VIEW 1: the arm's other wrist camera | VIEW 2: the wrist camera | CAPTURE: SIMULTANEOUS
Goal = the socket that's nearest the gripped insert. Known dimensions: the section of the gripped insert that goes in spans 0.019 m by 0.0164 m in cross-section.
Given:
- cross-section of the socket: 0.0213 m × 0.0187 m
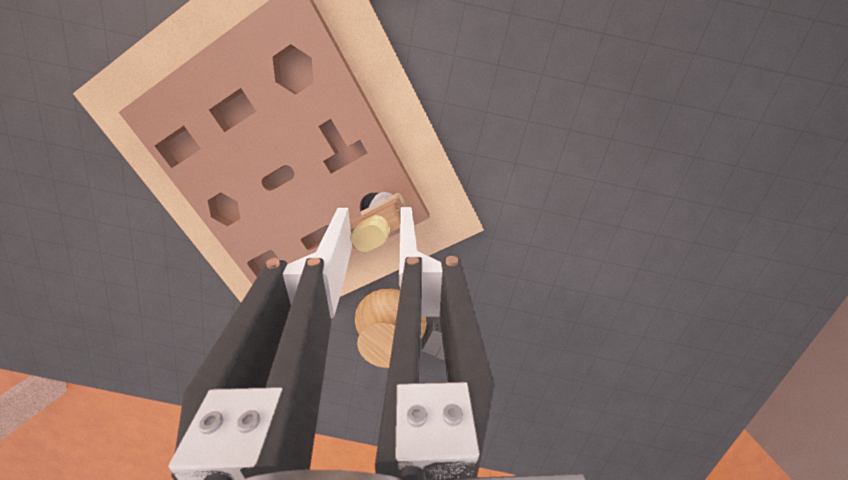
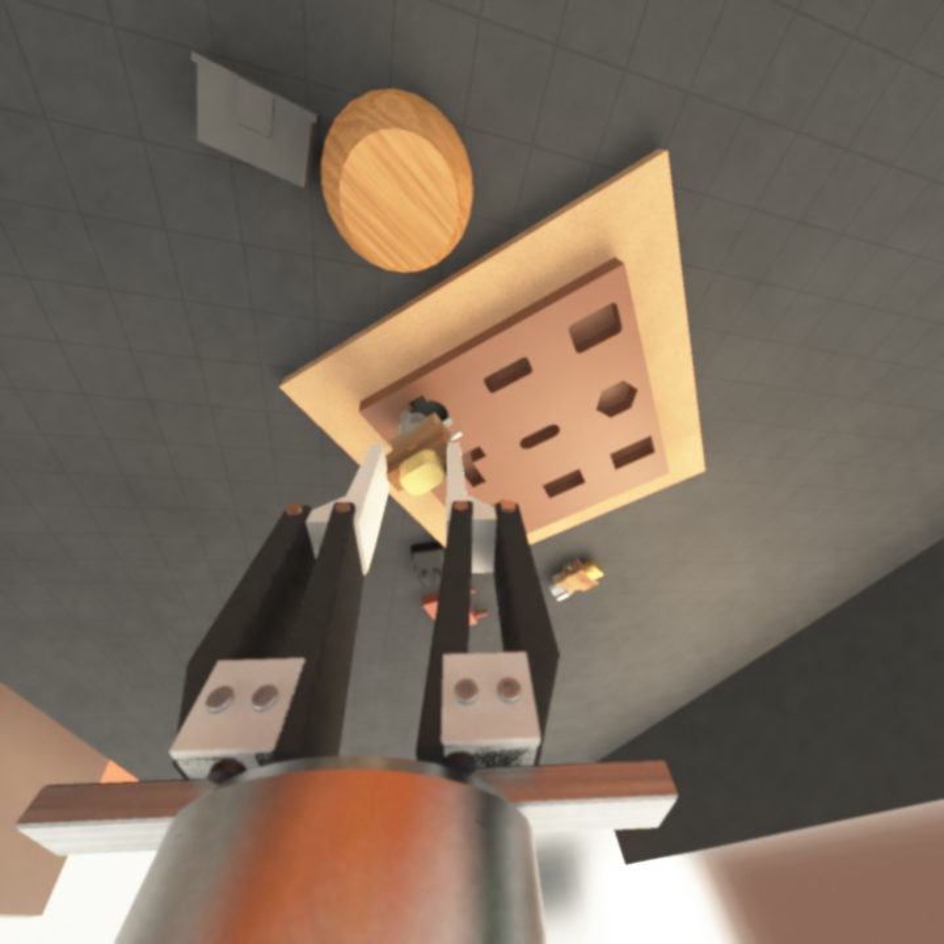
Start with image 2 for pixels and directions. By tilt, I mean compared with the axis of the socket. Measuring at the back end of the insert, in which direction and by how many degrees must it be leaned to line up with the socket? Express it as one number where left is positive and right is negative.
+2°

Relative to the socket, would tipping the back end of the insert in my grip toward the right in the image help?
No

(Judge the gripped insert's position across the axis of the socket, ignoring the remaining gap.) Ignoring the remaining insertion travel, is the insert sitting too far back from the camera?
Yes.

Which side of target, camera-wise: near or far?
Far.

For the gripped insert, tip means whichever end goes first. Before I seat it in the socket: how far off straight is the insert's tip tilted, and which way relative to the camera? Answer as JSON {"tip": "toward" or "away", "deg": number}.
{"tip": "away", "deg": 7}

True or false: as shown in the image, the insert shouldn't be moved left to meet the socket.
True

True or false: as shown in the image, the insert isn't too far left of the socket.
False

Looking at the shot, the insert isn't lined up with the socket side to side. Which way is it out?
Left
